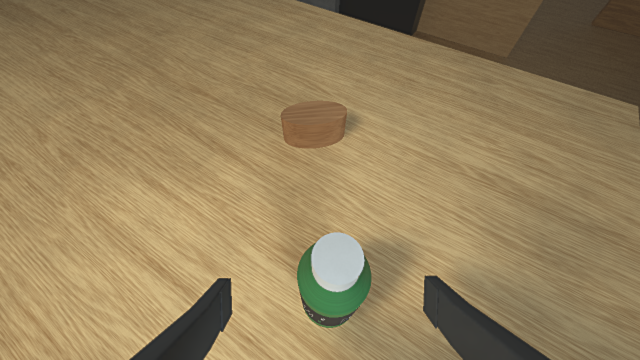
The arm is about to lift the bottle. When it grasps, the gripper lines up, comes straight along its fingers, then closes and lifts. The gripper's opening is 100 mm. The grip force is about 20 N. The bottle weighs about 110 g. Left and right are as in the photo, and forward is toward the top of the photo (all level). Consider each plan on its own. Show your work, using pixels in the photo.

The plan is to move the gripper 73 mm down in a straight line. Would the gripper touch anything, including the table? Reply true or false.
Path of the gripper's tip: (328, 294) to (324, 314)
Height above the table: 98 mm to 25 mm
Nothing is in the way.
Answer: false

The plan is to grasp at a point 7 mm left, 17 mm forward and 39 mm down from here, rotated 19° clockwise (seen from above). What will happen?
Open fingertips: (249, 255) and (388, 303)
Their height above the table: 59 mm
Way in: clear.
The fingers overlap it by 29 mm from their tips.
Width at the pads: 46 mm
Once gripped, the pads press on it head-on.
Weight: about 110 g
Center of mass: (331, 284)
The pads can hold that.
Answer: It's held firmly, and lifts cleanly.

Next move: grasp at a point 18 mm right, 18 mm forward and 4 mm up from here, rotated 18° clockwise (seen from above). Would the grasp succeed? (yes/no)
Open fingertips: (276, 232) and (454, 287)
Their height above the table: 102 mm
Way in: clear.
The fingers overlap it by 15 mm from their tips.
Width at the pads: 28 mm
Once gripped, the pads press on it about 5° from head-on.
Weight: about 110 g
Center of mass: (331, 284)
The pads can hold that.
Answer: yes

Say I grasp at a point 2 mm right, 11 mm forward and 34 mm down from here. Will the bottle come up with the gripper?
Open fingertips: (251, 288) and (405, 286)
Their height above the table: 64 mm
Way in: clear.
The fingers overlap it by 24 mm from their tips.
Width at the pads: 46 mm
Once gripped, the pads press on it head-on.
Weight: about 110 g
Center of mass: (331, 284)
The pads can hold that.
Answer: Yes

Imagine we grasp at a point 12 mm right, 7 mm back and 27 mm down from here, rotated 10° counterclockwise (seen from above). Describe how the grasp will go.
Open fingertips: (262, 335) and (425, 298)
Their height above the table: 71 mm
Way in: clear.
The fingers overlap it by 4 mm from their tips.
They meet a corner or a slope.
That's too steep for friction to hold.
Answer: It slips out as the fingers close.
